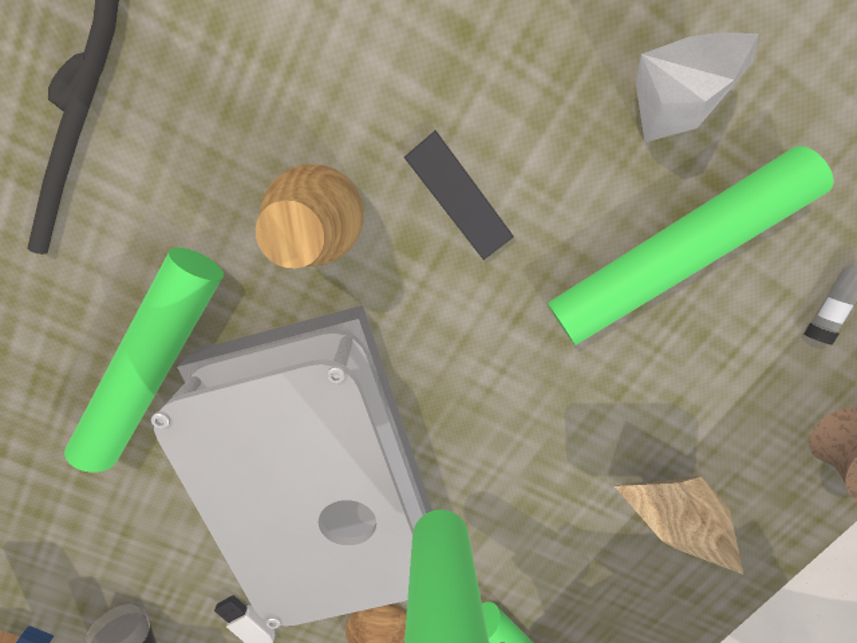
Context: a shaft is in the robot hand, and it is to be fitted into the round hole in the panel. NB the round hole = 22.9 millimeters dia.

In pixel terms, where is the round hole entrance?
(347, 523)
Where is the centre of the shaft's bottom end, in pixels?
(440, 537)
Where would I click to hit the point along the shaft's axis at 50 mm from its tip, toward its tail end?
(445, 621)
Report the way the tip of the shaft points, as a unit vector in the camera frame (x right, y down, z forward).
[0.00, 0.00, 1.00]
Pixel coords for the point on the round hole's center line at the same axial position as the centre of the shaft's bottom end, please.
(343, 544)
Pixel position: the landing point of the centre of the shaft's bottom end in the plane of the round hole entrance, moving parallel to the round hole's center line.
(439, 517)
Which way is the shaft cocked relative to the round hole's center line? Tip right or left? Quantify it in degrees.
right, 2.9°
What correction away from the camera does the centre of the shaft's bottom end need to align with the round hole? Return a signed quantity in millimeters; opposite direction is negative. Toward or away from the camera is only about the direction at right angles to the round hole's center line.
4.5
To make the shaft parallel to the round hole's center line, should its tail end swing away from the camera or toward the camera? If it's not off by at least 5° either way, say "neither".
away
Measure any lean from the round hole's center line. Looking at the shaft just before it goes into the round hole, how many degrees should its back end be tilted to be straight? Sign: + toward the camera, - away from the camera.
-21.2°
